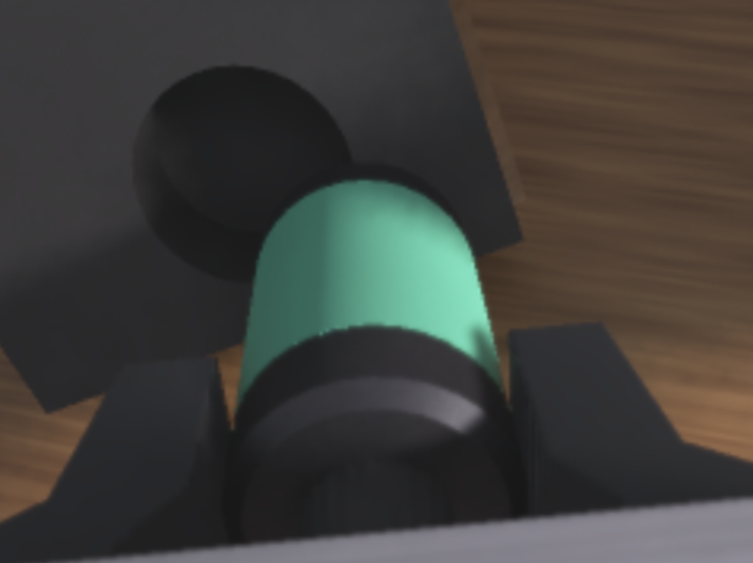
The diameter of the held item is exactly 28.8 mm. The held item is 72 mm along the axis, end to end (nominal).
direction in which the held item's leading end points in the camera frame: [-0.07, -0.60, 0.80]
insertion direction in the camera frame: [-0.07, -0.60, 0.80]
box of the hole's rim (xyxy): [133, 65, 354, 283]
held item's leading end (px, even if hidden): [365, 261]

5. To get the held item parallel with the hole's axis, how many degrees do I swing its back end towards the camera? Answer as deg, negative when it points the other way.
0
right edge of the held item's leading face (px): [453, 271]
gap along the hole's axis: 6 mm
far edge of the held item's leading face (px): [356, 341]
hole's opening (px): [244, 181]
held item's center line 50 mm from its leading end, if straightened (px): [374, 463]

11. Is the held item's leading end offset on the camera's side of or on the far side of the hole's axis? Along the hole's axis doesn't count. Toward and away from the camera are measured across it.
far side

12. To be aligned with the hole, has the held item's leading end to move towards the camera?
yes
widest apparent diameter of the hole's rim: 229 px
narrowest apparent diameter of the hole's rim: 209 px
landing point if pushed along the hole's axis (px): [364, 245]
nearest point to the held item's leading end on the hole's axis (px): [241, 196]
